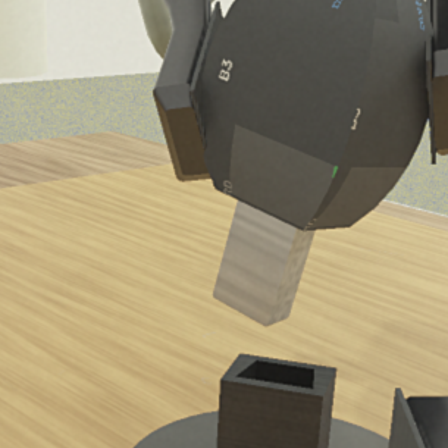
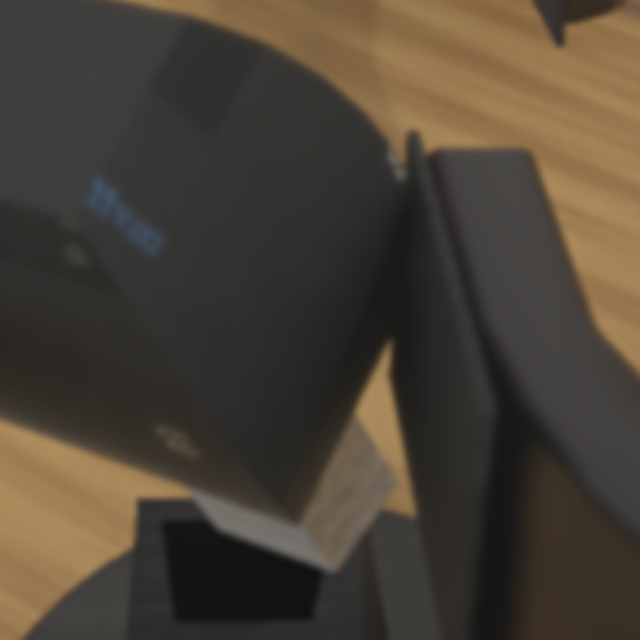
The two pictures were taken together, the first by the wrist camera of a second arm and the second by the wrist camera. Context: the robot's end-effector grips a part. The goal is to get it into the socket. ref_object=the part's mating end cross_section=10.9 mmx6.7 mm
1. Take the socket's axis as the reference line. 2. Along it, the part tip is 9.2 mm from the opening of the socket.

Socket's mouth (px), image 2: [245, 569]
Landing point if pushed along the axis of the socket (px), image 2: [317, 573]

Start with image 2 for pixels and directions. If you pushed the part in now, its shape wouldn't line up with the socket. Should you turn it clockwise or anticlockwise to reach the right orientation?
Turn it anticlockwise.

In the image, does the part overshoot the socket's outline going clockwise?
Yes.
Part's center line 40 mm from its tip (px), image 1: [335, 24]

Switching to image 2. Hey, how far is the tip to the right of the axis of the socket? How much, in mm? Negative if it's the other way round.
4.5

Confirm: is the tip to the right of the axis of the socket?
Yes
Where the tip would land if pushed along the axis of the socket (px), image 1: [249, 367]
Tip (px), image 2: [301, 505]

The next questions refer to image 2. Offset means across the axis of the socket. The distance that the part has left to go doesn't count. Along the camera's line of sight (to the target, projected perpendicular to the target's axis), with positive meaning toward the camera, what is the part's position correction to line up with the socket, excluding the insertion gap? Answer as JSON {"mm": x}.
{"mm": -1.6}

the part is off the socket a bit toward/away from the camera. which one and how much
toward, 1.6 mm
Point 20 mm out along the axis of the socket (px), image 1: [290, 242]
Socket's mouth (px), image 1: [279, 373]
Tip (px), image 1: [253, 310]
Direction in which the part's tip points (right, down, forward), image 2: [0.37, 0.54, 0.76]
